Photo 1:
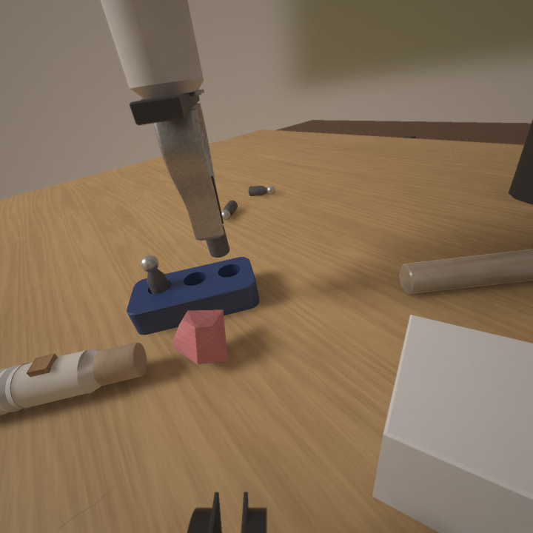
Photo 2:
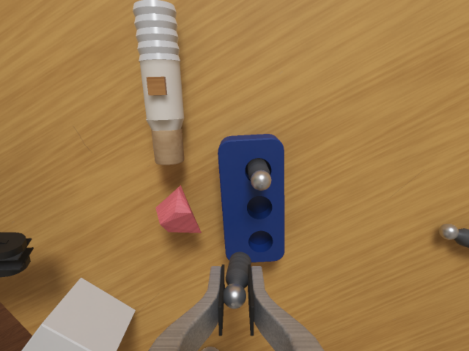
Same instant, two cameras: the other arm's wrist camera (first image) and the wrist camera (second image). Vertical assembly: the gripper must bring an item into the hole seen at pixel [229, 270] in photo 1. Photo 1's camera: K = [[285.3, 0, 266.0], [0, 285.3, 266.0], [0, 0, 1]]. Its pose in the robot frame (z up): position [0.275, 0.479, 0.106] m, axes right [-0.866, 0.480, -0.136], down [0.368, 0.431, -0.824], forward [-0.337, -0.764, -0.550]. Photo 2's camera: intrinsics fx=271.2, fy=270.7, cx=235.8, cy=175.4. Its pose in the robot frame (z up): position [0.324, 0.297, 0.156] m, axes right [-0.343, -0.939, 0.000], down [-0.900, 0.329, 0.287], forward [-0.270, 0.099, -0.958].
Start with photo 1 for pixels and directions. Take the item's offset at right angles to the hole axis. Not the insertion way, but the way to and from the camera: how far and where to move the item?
13 mm farther from the camera
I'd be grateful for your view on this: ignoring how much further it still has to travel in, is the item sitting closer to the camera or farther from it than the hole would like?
closer
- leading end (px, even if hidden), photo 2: [240, 260]
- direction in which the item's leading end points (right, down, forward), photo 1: [0.12, 0.76, 0.64]
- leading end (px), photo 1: [220, 251]
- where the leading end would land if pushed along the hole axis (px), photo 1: [228, 282]
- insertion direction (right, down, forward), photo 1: [0.14, 0.82, 0.55]
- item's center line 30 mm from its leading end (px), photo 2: [234, 297]
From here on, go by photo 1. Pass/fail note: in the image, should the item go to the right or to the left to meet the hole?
To the right
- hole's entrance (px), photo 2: [260, 241]
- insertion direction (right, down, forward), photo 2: [0.00, -0.29, 0.96]
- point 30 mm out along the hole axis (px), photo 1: [219, 232]
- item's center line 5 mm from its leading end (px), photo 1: [218, 245]
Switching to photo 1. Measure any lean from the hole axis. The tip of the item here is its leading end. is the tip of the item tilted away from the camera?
yes
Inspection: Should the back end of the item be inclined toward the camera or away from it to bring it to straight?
The back end should be inclined 6.6° away from the camera.
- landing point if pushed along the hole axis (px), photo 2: [239, 239]
